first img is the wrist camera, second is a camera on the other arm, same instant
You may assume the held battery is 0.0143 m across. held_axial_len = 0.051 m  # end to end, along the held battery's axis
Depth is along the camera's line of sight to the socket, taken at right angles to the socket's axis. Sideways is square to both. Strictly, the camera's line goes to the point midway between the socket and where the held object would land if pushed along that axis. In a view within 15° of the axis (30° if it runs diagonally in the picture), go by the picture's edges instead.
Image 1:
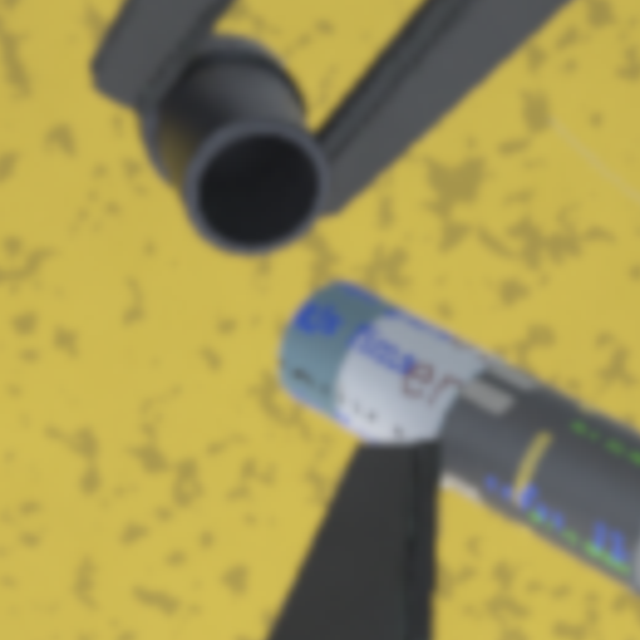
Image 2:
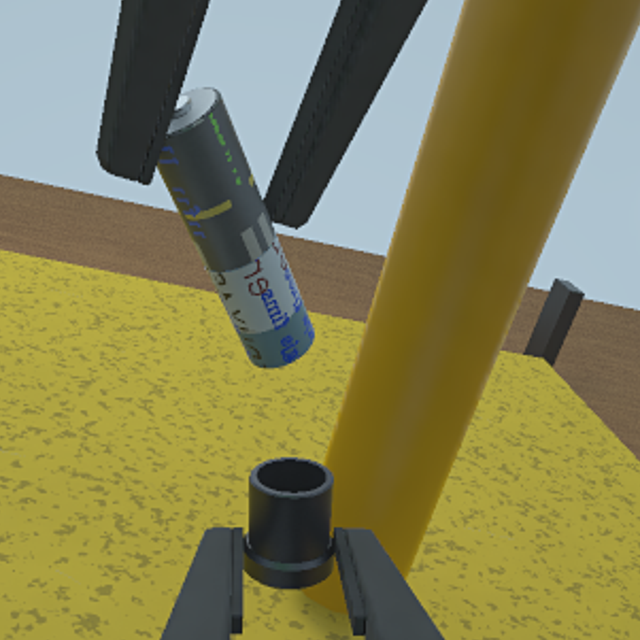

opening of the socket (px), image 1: [258, 190]
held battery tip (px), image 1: [323, 339]
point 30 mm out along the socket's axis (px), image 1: [323, 314]
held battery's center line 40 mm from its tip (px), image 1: [599, 490]
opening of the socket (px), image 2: [291, 475]
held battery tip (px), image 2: [281, 345]
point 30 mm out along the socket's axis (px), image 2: [297, 342]
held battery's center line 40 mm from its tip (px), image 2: [204, 167]
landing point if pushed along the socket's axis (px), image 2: [277, 468]
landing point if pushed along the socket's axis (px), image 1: [263, 222]
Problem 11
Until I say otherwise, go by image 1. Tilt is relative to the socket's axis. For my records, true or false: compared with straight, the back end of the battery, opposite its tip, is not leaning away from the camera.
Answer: False
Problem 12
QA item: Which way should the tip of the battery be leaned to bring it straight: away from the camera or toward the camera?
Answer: The tip should be leaned 11° away from the camera.
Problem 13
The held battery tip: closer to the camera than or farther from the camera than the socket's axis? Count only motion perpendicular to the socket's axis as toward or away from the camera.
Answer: farther
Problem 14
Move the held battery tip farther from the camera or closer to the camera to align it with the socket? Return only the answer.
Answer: closer
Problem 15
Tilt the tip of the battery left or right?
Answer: Right
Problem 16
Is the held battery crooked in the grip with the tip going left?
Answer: yes
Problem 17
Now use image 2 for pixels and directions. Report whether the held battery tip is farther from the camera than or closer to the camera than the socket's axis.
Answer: farther
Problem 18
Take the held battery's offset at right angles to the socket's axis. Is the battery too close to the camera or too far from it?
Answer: Too far
